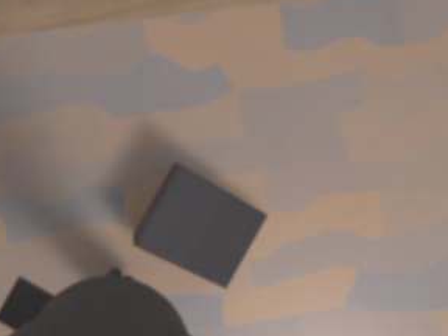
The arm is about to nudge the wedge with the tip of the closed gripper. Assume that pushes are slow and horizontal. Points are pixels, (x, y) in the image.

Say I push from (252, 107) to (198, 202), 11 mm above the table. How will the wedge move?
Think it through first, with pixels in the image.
In the image, it goes mostly down.
The center of mass is at (188, 220).
The push's line passes through the center of mass.
Pushing down, through the center of mass, slides it with almost no turn.
Answer: It slides along with almost no turn.
